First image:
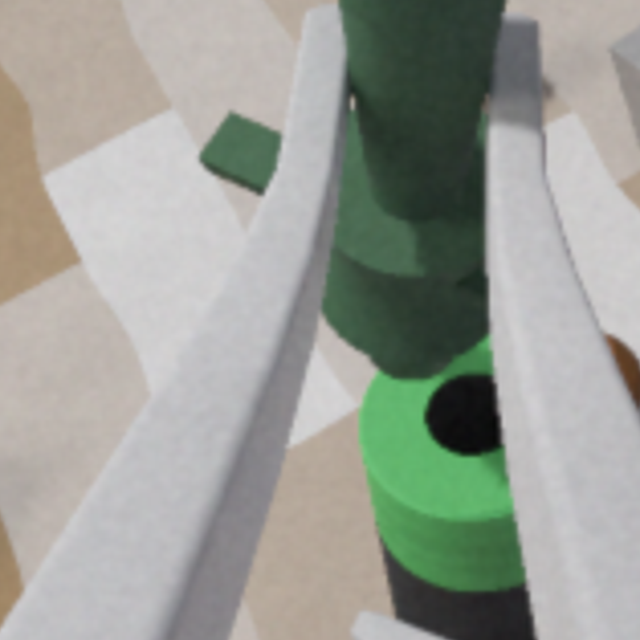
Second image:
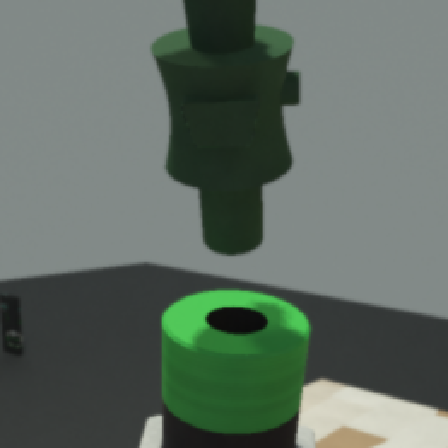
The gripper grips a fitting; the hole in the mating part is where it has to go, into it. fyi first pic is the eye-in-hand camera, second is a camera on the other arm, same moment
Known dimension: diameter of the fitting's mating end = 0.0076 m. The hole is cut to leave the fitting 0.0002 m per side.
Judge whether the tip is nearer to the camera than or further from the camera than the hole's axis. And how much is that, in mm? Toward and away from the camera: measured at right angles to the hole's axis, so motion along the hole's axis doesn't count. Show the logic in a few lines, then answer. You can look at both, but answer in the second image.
The second image: tip at (233, 240), hole at (236, 319)
The first image: tip at (411, 339), hole at (473, 413)
Let g be the gap along the axis, d the offset away from the second image's camera, and s the offset to the right in the second image
s ≈ -1.0 mm
In the second image it looks 9.9 mm out along the axis: 0.9 g + 0.44 d = 9.9
In the first image it looks -4.1 mm across the axis (right is positive): -0.86 d + 0.51 s = -4.1
Solving: g = 9.0 mm, d = 4.2 mm
Answer: further, 4.2 mm

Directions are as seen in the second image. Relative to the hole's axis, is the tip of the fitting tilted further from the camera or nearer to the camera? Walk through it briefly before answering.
If it were straight, the fitting would be seen about 70° from end-on
It's seen about 60° from end-on
Its back end leans 70 - 60 = 10° nearer to the camera, so its tip points further from the camera
Answer: further

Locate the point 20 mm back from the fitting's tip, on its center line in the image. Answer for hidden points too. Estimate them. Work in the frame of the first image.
(416, 202)

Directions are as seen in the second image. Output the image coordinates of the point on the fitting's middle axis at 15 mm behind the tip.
(226, 119)

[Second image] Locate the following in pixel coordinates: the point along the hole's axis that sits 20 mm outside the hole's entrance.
(246, 159)

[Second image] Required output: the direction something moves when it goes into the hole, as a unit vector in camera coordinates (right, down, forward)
[-0.07, 0.83, 0.55]

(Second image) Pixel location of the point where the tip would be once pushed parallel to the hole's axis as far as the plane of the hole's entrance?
(230, 305)

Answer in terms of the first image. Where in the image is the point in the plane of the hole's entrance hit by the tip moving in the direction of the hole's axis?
(422, 406)
